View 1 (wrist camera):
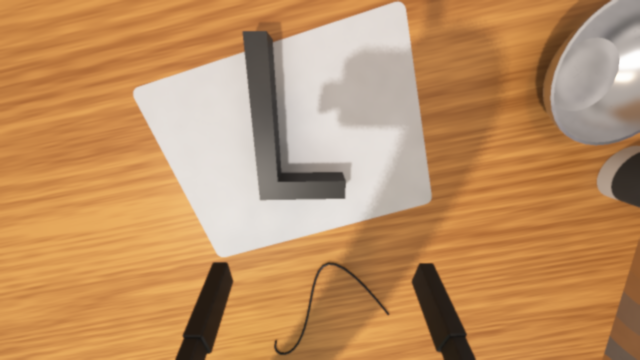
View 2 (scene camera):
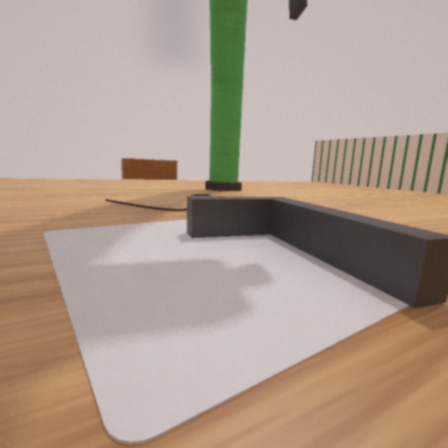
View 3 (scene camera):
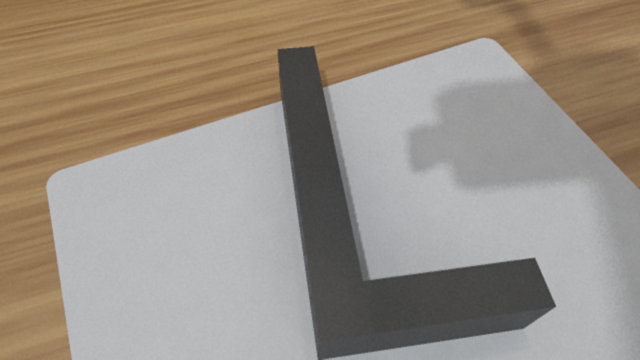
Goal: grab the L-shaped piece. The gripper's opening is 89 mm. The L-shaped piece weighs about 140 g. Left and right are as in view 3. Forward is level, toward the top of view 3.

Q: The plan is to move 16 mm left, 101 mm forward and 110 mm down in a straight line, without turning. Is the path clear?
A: Yes
